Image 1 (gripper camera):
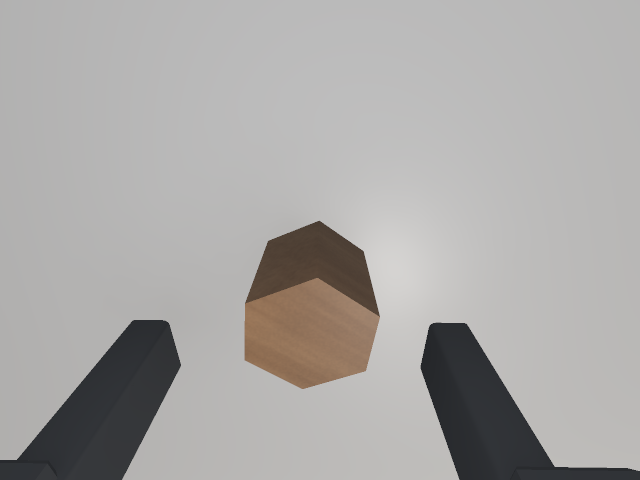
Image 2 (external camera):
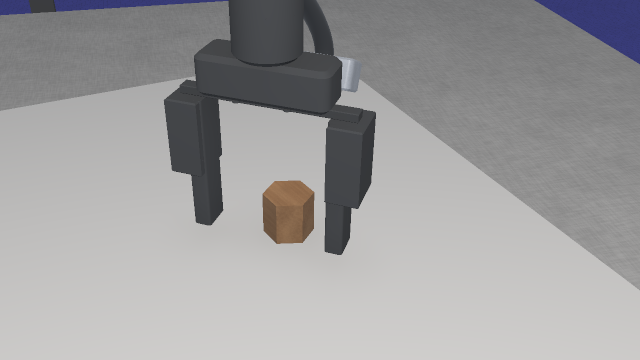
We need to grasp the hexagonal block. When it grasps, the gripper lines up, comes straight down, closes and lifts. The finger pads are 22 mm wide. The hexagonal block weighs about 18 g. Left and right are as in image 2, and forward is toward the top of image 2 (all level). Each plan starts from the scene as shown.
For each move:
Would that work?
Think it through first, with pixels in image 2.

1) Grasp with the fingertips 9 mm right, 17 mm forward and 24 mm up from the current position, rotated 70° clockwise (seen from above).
Open fingertips: (287, 157) and (284, 223)
Their height above the table: 39 mm
Way in: clear.
Between the pads: nothing. They close 6 mm short of it.
Answer: No.

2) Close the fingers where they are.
Open fingertips: (217, 217) and (328, 242)
Their height above the table: 14 mm
Way in: clear.
The fingers overlap it by 19 mm from their tips.
They only catch its edge, so the first finger pushes it aside.
Answer: No.

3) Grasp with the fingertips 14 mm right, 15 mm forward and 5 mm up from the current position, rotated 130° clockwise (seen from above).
Open fingertips: (239, 229) and (341, 195)
Their height above the table: 20 mm
Way in: clear.
The fingers overlap it by 13 mm from their tips.
Width at the pads: 32 mm
Once gripped, the pads press on it head-on.
Weight: about 18 g
Center of mass: (288, 211), 6 mm horizontally from the middle of where it's gripped
The pads can hold that.
Answer: Yes.

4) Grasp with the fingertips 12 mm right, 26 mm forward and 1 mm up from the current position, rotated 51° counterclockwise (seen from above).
Open fingertips: (238, 225) and (337, 191)
Their height above the table: 16 mm
Way in: clear.
The fingers overlap it by 18 mm from their tips.
Width at the pads: 31 mm
Once gripped, the pads press on it head-on.
Weight: about 18 g
Center of mass: (288, 211), 6 mm horizontally from the middle of where it's gripped
The pads can hold that.
Answer: Yes.

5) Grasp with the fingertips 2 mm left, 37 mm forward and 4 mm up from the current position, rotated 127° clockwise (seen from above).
Open fingertips: (221, 213) and (317, 179)
Their height above the table: 19 mm
Way in: clear.
The fingers overlap it by 15 mm from their tips.
They meet a corner or a slope.
That's too steep for friction to hold.
Answer: No.

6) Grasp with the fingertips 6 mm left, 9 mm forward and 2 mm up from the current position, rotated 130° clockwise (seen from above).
Open fingertips: (209, 238) and (314, 203)
Their height above the table: 17 mm
Way in: clear.
The fingers overlap it by 17 mm from their tips.
Width at the pads: 32 mm
Once gripped, the pads press on it head-on.
Weight: about 18 g
Center of mass: (288, 211), 0 mm horizontally from the middle of where it's gripped
The pads can hold that.
Answer: Yes.
